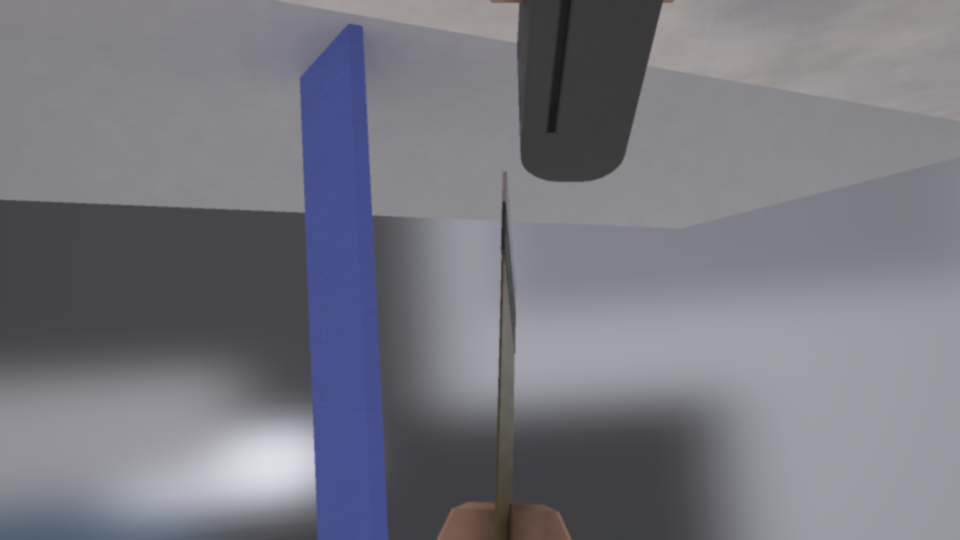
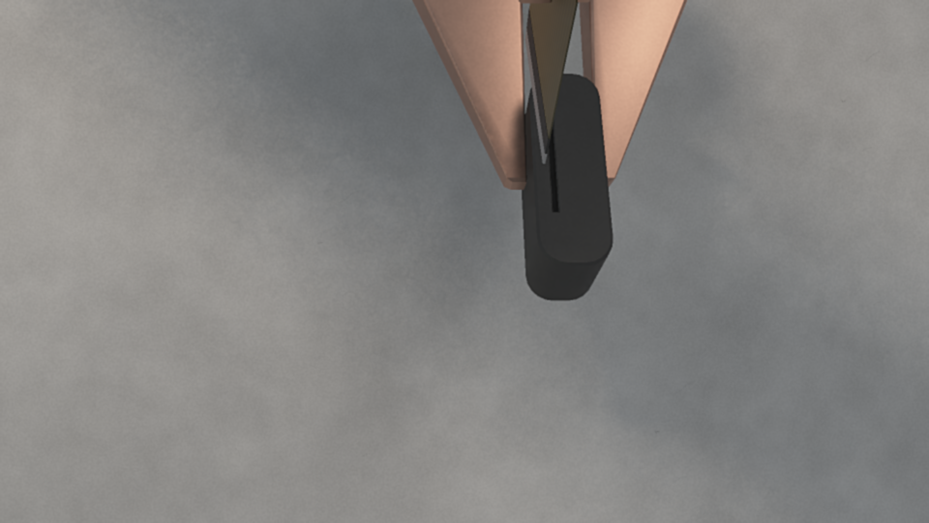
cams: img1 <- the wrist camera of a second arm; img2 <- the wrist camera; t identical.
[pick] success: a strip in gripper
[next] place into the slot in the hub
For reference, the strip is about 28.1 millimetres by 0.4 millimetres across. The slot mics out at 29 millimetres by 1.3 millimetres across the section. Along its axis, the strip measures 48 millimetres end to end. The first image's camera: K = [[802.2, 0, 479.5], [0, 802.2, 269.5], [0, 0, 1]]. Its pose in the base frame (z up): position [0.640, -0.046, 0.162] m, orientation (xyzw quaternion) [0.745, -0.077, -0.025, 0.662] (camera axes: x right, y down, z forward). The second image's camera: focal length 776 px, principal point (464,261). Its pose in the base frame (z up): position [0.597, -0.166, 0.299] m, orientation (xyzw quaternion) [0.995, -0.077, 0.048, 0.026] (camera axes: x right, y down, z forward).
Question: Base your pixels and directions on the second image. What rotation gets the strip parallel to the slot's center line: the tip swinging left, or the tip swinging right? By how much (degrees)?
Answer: 1.5 deg left
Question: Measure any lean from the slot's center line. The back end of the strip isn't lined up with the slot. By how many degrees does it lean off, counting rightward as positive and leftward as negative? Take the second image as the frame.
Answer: -1.5°
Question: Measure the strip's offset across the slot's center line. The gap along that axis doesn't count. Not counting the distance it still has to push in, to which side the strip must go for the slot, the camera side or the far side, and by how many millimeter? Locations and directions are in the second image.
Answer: To the far side, 4.3 mm.
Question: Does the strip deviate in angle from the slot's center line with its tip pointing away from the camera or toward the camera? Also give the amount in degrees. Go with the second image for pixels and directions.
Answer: 2.1 deg away
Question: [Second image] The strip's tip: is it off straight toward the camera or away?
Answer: Away, by 2.1°.
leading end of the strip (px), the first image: (510,237)
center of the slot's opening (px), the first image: (559,67)
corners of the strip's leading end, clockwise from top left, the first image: (503,175), (507,175), (516,286), (512,286)
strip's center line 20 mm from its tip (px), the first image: (507,386)
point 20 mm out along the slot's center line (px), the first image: (566,181)
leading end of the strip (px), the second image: (534,99)
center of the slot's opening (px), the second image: (552,154)
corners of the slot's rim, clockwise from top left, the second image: (546,100), (551,100), (559,211), (553,211)
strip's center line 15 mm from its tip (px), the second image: (541,55)
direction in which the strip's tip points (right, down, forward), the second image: [0.00, 0.33, 0.94]
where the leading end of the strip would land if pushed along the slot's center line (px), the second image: (521,164)
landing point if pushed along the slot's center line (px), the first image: (506,80)
